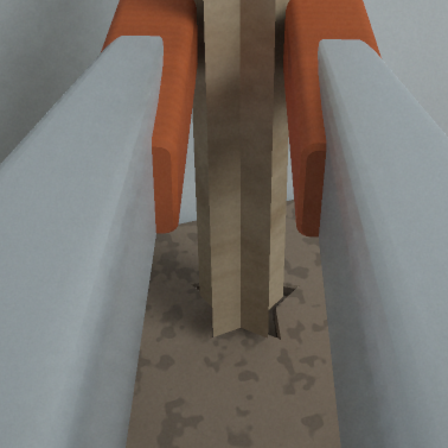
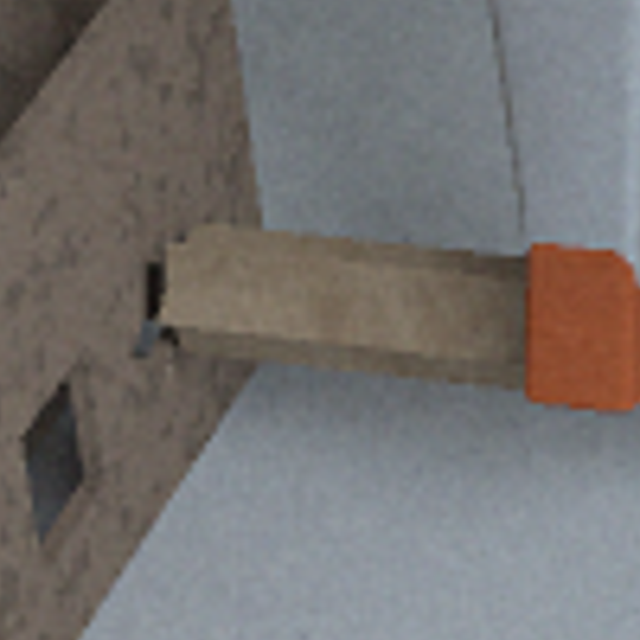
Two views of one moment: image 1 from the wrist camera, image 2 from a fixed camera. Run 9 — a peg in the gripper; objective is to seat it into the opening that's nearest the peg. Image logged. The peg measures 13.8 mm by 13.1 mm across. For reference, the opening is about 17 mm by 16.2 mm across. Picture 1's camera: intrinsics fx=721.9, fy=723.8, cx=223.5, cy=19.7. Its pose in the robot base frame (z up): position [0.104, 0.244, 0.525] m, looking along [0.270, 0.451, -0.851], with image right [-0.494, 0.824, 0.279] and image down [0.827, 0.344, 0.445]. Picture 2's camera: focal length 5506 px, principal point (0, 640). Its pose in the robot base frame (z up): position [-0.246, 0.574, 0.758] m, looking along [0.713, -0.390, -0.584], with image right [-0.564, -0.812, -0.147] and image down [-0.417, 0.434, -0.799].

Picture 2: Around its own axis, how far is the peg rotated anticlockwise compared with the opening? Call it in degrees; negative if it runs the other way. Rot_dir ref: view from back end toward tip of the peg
0
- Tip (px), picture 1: (241, 306)
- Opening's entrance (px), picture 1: (245, 299)
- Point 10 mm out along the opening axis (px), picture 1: (245, 255)
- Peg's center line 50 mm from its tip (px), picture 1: (240, 38)
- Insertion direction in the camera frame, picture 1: [0.01, 0.88, 0.47]
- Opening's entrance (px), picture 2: (164, 314)
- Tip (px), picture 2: (182, 285)
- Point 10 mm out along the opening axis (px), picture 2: (252, 324)
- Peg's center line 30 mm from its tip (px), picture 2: (449, 315)
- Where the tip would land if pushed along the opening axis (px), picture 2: (166, 284)
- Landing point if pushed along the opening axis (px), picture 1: (241, 314)
